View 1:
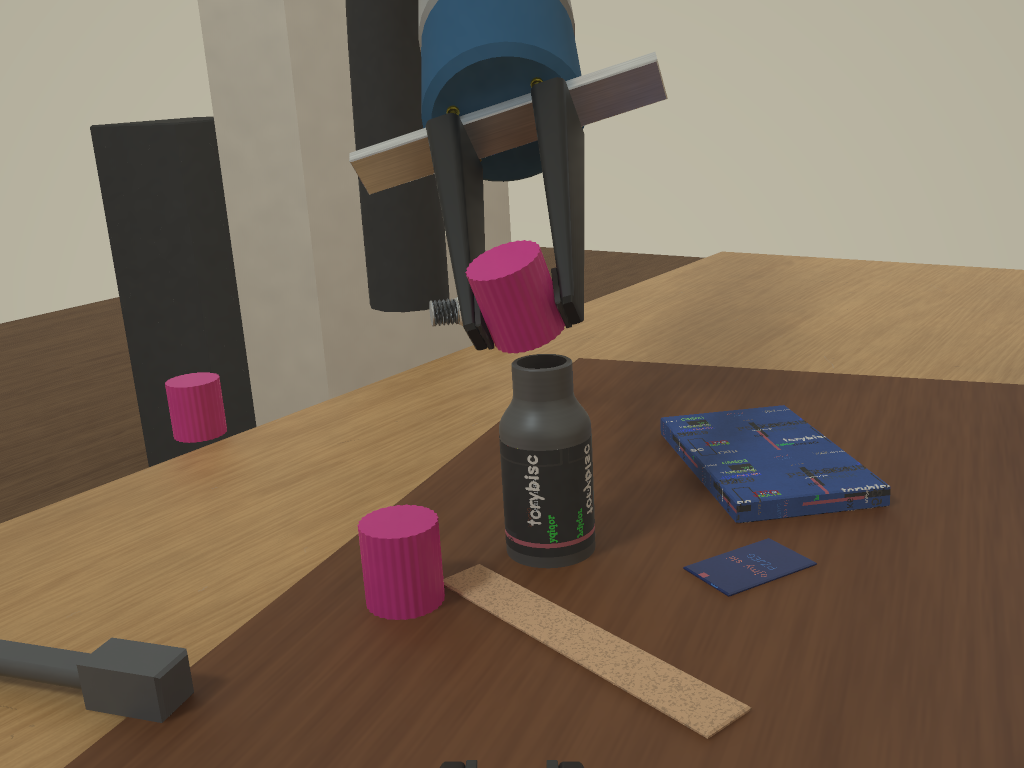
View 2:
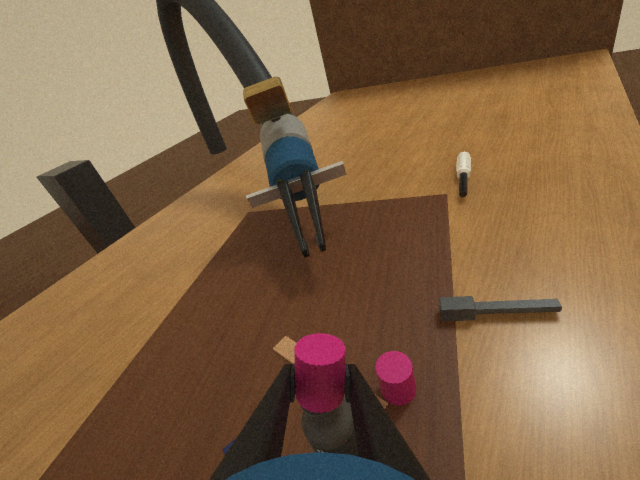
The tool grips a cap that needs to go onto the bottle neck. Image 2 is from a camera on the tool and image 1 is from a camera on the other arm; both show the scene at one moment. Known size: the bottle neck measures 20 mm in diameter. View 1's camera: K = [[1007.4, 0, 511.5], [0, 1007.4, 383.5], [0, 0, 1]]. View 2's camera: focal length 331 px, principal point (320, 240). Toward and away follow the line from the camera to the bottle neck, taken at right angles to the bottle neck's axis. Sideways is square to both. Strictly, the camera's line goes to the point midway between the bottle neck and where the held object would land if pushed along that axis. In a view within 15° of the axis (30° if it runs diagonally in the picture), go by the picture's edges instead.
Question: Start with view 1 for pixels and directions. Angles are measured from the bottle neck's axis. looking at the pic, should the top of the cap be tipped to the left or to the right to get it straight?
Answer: right
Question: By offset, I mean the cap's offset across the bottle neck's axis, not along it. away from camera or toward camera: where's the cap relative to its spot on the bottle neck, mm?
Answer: away from camera, 4.0 mm
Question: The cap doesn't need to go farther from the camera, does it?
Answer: No, it doesn't.
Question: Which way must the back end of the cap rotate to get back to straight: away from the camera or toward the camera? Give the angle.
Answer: Away from the camera, 14.7°
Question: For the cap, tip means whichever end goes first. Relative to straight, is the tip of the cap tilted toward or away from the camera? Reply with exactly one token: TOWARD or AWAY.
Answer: AWAY
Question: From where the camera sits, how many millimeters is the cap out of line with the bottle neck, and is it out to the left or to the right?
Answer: 3.2 mm, to the left
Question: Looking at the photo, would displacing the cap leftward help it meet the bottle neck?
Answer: No
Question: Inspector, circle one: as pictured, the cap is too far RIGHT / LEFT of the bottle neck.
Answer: Left
